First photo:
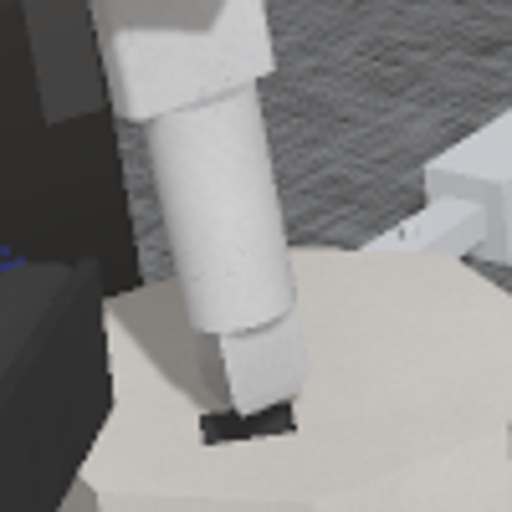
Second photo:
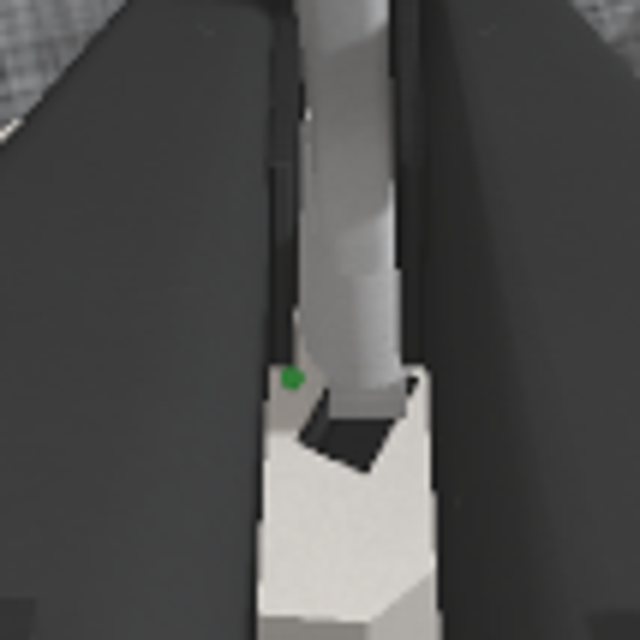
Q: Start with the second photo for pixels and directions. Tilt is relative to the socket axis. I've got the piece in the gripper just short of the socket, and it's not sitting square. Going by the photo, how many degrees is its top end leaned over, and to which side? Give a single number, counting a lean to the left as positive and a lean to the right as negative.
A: 2°
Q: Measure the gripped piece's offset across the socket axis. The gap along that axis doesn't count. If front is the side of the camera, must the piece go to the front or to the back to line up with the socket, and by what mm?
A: To the front, 1.5 mm.
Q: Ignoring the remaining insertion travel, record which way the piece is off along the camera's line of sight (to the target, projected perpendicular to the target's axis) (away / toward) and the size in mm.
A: Away, 1.5 mm
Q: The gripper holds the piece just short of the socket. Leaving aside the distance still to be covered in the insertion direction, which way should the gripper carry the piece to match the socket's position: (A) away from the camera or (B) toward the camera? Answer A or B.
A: B
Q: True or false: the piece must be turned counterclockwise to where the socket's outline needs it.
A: False
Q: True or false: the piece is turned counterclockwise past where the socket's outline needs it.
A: True
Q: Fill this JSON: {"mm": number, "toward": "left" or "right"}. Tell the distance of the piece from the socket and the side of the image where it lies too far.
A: {"mm": 1.0, "toward": "right"}
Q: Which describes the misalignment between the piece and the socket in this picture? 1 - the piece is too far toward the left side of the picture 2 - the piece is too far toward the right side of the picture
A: 2
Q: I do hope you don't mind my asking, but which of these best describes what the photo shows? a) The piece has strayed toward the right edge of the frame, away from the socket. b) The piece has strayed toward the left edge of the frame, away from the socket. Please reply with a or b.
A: a
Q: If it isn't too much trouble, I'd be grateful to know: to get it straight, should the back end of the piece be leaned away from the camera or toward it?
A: Away
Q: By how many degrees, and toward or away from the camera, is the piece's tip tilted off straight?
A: 2 degrees, away from the camera.
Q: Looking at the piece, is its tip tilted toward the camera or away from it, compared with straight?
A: away
